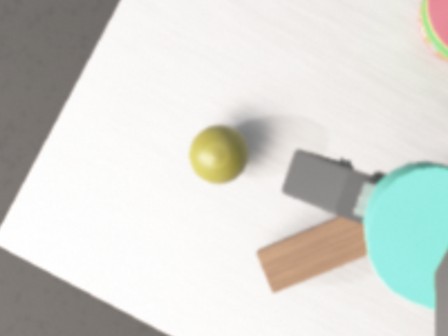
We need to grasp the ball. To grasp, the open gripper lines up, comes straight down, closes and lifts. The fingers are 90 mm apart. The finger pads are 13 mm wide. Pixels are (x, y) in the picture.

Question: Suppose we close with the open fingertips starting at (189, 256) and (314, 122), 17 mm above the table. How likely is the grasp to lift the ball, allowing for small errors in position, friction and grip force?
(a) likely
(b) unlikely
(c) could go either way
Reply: b
